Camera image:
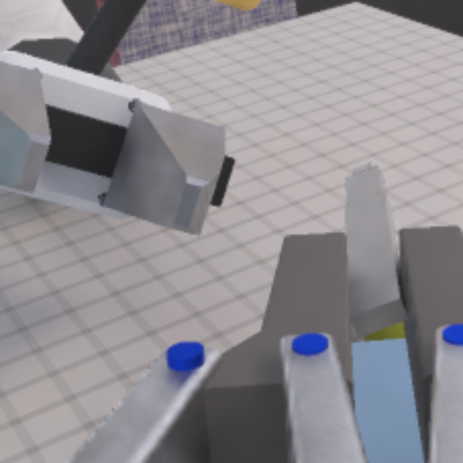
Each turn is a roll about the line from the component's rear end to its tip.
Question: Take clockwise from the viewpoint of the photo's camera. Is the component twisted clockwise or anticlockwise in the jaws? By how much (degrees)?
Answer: 19° anticlockwise
